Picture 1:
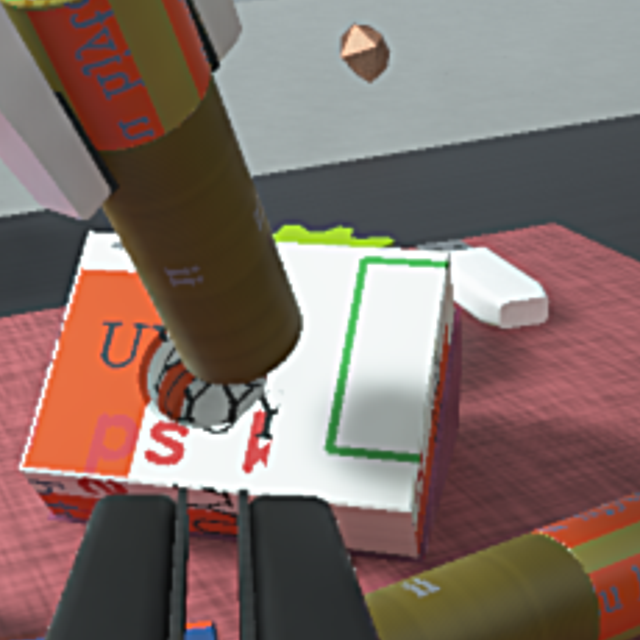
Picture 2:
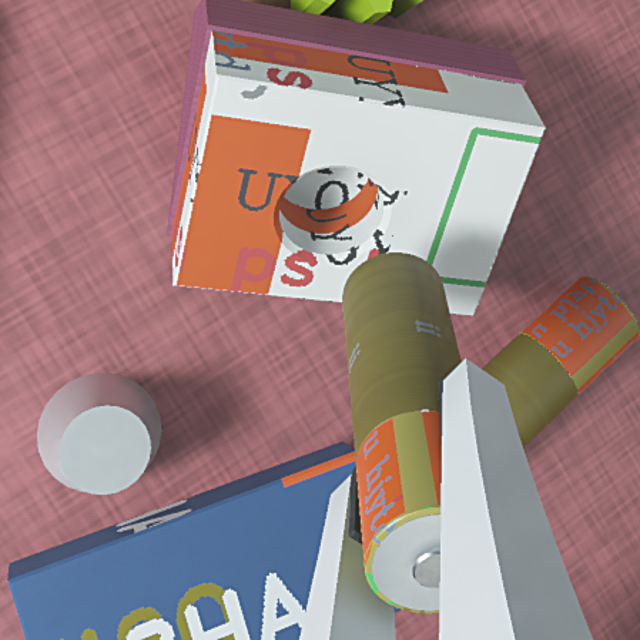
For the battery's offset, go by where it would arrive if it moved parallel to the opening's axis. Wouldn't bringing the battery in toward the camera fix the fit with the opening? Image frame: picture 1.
No
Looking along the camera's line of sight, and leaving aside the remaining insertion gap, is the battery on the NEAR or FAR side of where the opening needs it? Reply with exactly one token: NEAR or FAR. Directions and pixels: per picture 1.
NEAR
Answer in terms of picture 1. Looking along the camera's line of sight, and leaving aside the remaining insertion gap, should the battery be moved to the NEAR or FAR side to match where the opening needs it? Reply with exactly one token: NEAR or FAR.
FAR
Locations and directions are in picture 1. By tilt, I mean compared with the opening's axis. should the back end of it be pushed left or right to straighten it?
right
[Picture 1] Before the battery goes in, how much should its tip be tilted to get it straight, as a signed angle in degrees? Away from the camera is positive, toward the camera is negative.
+8°
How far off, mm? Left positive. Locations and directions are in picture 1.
-6.6 mm
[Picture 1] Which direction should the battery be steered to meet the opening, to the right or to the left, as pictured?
It should be steered to the left.
